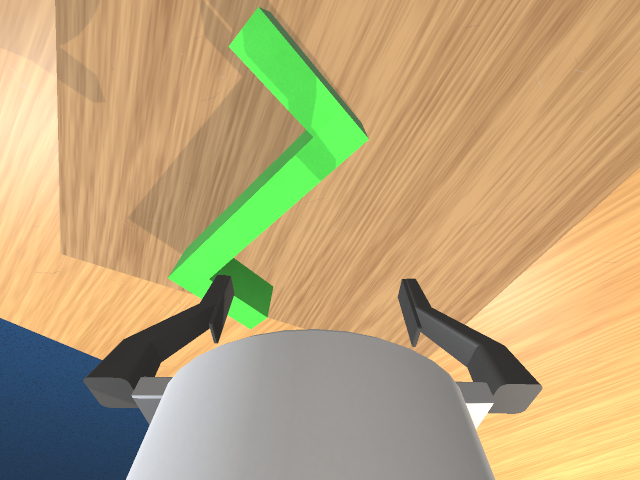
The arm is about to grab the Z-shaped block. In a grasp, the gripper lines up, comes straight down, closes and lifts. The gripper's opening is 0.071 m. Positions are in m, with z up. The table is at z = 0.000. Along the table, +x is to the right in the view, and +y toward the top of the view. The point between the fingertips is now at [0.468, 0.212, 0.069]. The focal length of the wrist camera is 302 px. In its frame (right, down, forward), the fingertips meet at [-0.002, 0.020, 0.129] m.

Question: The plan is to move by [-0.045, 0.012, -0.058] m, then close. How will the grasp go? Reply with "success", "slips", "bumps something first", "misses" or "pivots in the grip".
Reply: success
